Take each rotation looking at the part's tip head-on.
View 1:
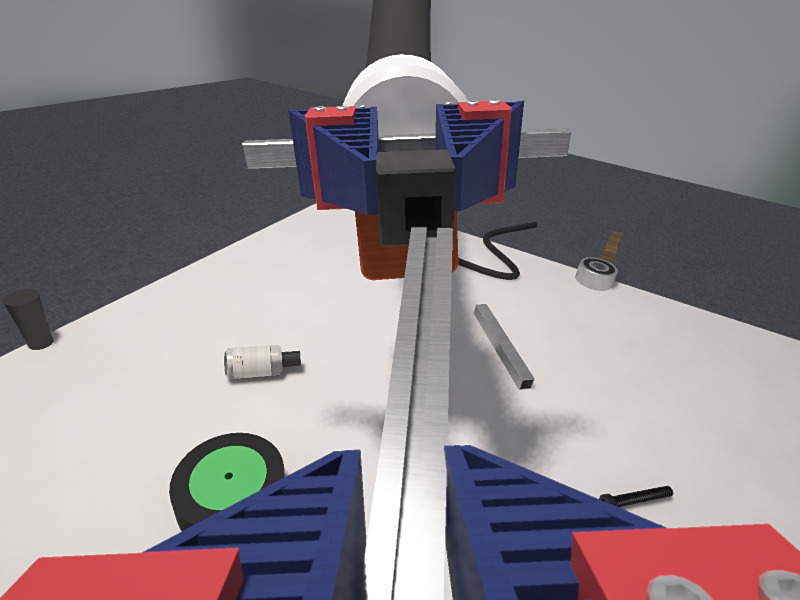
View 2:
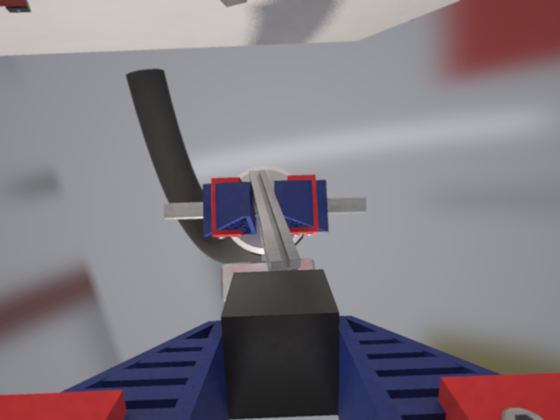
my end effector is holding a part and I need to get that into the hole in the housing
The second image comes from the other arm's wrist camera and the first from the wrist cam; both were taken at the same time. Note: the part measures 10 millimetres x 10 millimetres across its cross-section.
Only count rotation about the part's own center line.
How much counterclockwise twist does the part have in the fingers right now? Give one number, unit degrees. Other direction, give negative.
-1

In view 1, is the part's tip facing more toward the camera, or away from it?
Away
